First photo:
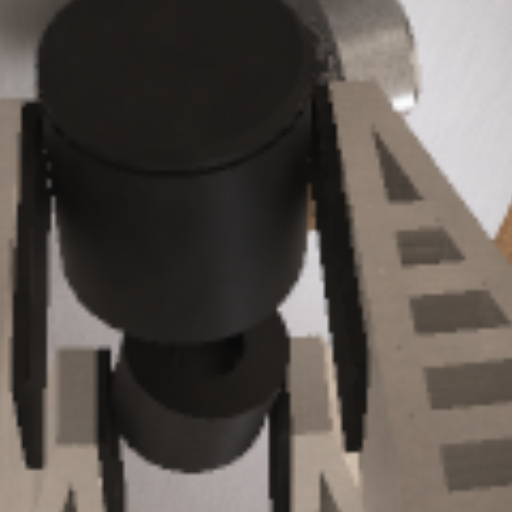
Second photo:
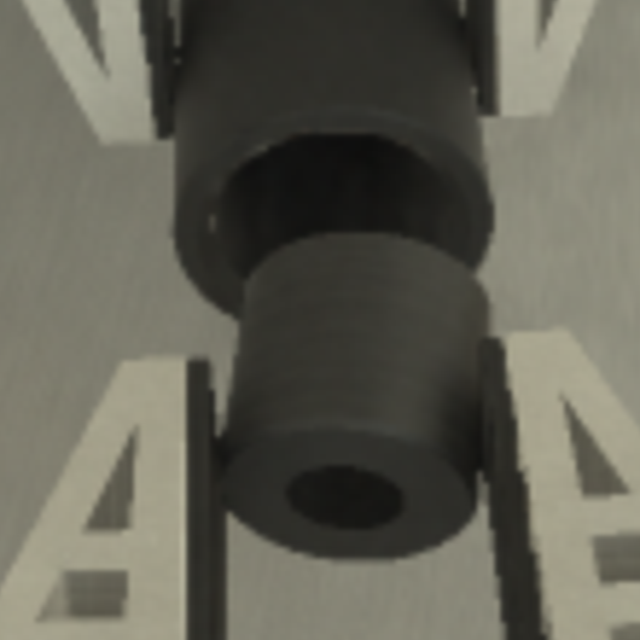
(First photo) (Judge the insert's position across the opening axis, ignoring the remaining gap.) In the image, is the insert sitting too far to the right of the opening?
Yes
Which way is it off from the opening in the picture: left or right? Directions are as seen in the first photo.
Right
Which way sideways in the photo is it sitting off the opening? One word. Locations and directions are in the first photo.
right
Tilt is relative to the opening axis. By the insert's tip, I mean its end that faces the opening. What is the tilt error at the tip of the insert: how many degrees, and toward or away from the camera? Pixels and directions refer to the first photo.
8° toward the camera
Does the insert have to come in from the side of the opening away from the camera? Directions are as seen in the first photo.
No
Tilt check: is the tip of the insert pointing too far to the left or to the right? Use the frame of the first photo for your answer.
right
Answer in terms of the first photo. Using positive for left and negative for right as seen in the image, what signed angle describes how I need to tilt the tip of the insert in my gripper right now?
9°
